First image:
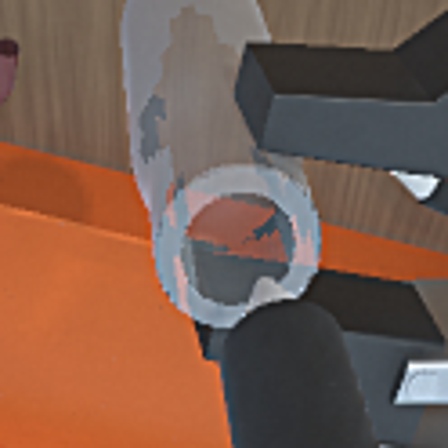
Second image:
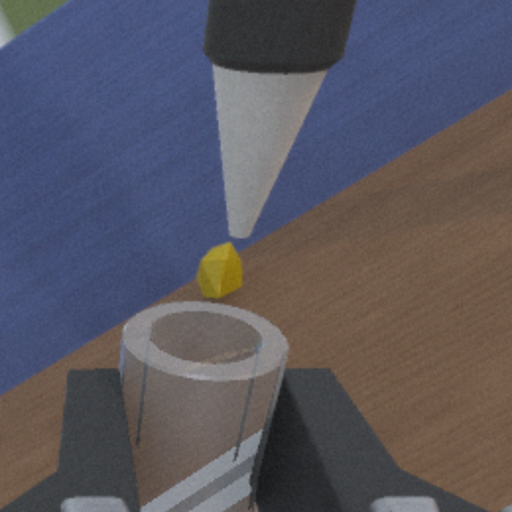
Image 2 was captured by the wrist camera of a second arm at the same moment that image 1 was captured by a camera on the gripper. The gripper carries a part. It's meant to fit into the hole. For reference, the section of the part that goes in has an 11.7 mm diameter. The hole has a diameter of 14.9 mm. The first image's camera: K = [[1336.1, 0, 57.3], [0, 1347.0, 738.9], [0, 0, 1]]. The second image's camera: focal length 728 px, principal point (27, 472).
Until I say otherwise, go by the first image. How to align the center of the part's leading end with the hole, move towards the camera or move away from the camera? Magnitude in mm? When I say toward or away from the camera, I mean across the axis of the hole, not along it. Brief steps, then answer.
The first image: tip at (264, 286), hole at (238, 250)
The second image: tip at (239, 234), hole at (204, 335)
Let g be the gap along the axis, d the offset away from the first image's camera, and s the offset to the right in the first image
s ≈ 2.2 mm
In the first image it looks 4.8 mm out along the axis: 0.4 g + 0.92 d - 0.01 s = 4.8
In the second image it looks 12.2 mm out along the axis: 0.89 g - 0.3 d - 0.33 s = 12.2
Solving: g = 14.2 mm, d = -0.9 mm
So: 0.9 mm away
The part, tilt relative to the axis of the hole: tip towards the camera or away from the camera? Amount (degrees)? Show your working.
Tip at (264, 286)
30 mm back along its center line: (294, 409)
If it were straight, that would be at (294, 409)
The difference has a component of 0.0 px away from the camera
At about 8.48 px/mm, that's 0.0 / 8.48 = 0.0 mm
Its tail end leans asin(0.0 / 30) = 0° that way
So: 0°
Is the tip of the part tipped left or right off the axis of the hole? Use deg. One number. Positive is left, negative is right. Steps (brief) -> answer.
Tip at (264, 286)
30 mm back along its center line: (294, 409)
If it were straight, that would be at (294, 409)
The difference has a component of 0.0 px left
At about 9.79 px/mm, that's 0.0 / 9.79 = 0.0 mm
Its tail end leans asin(0.0 / 30) = 0° that way
So: 0
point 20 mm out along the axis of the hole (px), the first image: (253, 319)
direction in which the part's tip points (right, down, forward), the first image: [0.01, -0.67, 0.74]
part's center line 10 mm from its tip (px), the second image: (255, 145)
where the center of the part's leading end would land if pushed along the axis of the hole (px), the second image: (220, 341)
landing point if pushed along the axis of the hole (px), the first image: (253, 239)
